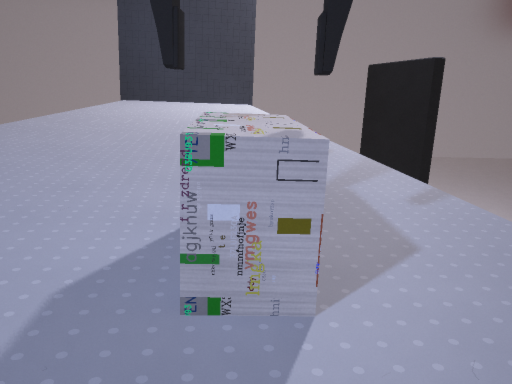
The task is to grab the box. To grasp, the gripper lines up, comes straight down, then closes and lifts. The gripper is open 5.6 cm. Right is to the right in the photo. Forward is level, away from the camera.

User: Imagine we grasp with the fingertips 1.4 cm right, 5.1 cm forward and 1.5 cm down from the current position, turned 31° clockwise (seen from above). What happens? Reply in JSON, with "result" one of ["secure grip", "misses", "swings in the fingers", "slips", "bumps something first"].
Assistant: {"result": "misses"}
